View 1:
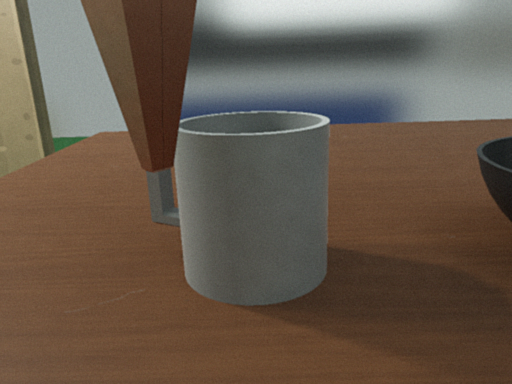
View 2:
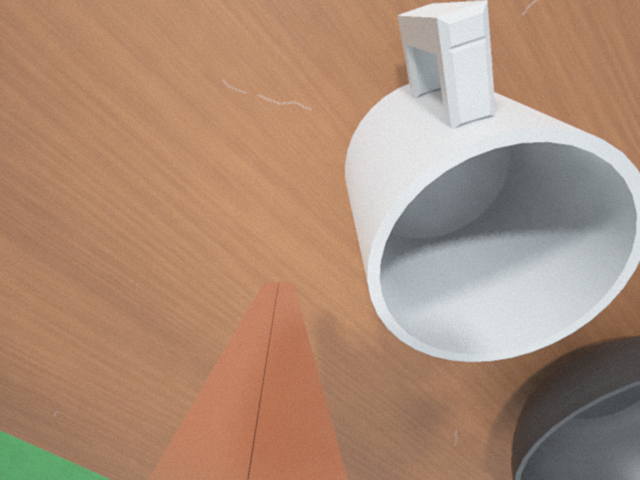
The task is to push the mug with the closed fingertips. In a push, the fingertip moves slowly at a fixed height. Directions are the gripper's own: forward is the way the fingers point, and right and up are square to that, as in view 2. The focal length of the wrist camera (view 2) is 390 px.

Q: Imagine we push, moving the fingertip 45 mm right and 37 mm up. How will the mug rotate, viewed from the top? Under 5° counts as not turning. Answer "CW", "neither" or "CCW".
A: CW

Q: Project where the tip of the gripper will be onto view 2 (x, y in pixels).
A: [433, 183]

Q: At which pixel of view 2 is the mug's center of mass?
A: [450, 184]
